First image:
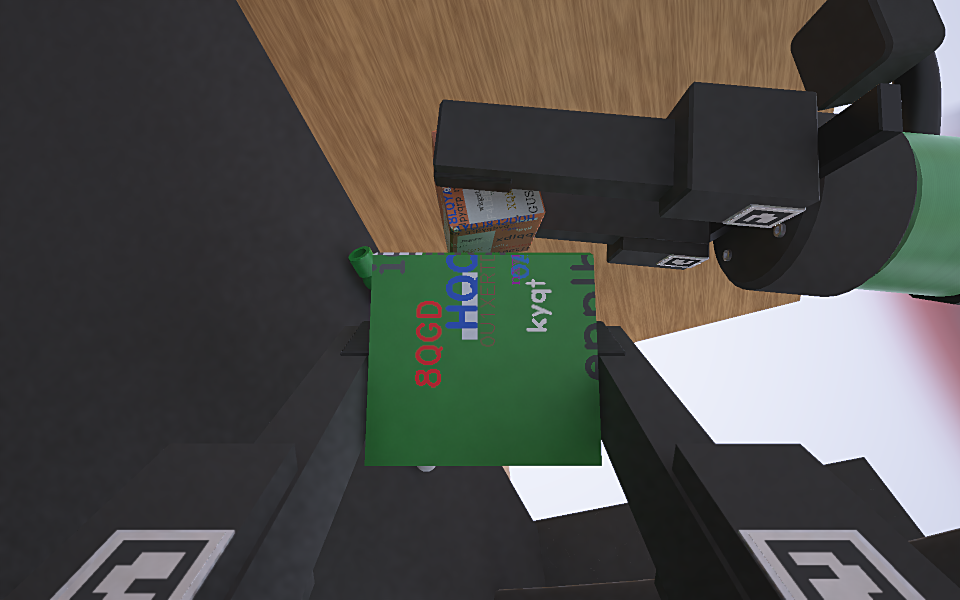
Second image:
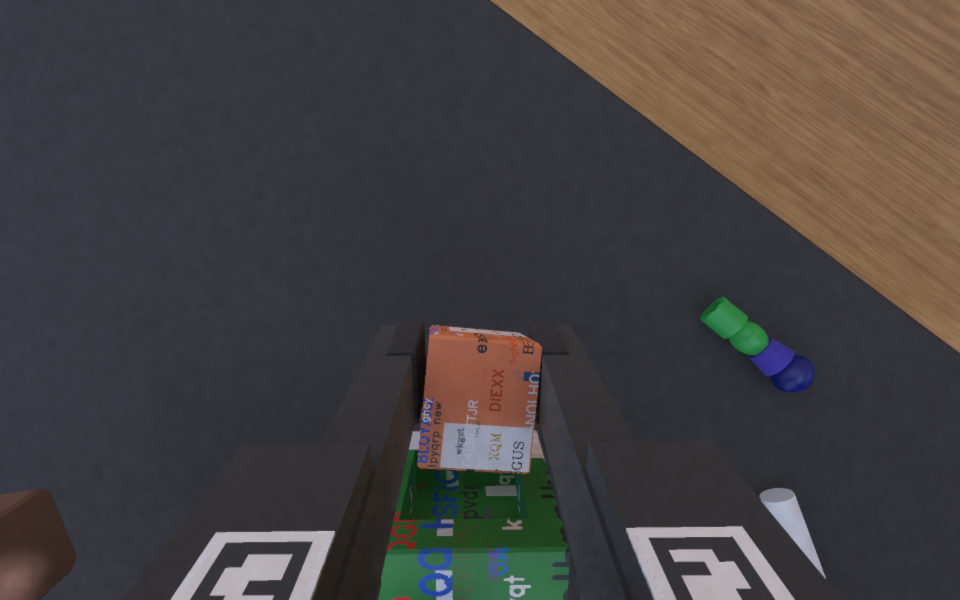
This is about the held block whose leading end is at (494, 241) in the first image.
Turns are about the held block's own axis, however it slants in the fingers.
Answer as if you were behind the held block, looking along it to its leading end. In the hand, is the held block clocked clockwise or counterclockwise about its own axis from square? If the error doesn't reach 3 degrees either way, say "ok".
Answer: counterclockwise
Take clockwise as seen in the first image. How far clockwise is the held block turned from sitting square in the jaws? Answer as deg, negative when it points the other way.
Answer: 5
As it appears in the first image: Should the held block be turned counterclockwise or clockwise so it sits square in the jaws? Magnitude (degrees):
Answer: counterclockwise, 5 degrees
